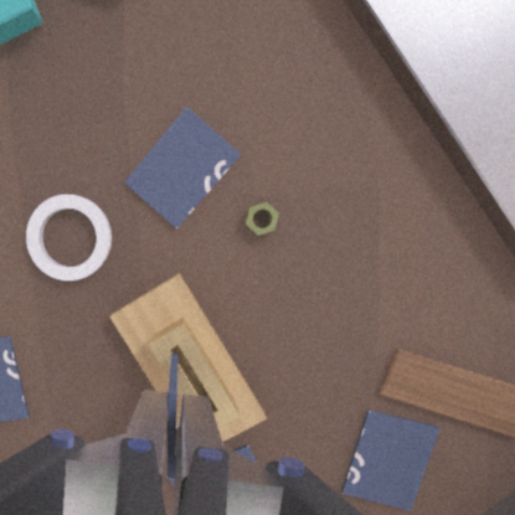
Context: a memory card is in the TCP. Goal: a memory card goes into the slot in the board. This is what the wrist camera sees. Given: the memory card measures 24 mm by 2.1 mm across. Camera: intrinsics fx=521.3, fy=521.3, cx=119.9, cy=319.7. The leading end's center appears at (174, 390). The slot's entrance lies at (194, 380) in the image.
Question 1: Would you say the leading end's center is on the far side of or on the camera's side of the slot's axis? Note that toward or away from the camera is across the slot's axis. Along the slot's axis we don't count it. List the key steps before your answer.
Leading end at (174, 390), slot at (194, 380)
Gap along the axis ≈ 4.3 mm
Pushed straight in, it lands at (174, 386)
Its miss has a component of 7.1 px away from the camera
Scale that way ≈ 3.01 px/mm
Offset = 7.1 / 3.01 = 2.4 mm
Final answer: far side
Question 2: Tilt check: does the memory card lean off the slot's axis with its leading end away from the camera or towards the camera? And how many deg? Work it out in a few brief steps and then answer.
Leading end at (174, 390)
30 mm back along its center line: (171, 432)
If it were straight, that would be at (170, 424)
The difference has a component of 8.1 px away from the camera
At about 3.68 px/mm, that's 8.1 / 3.68 = 2.2 mm
Its rear end leans asin(2.2 / 30) = 4° that way, so its leading end points towards the camera
Final answer: towards, 4 degrees
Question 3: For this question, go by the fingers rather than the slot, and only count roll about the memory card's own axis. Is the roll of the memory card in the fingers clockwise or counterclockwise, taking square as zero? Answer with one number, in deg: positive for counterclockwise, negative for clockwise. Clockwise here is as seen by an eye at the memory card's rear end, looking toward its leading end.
+5
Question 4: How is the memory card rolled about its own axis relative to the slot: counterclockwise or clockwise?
clockwise
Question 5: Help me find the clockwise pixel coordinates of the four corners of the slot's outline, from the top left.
(169, 349), (177, 345), (218, 410), (210, 415)
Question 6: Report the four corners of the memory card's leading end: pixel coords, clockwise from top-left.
(171, 353), (178, 353), (176, 425), (170, 425)
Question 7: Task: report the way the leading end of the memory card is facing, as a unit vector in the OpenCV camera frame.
[0.12, -0.24, 0.96]
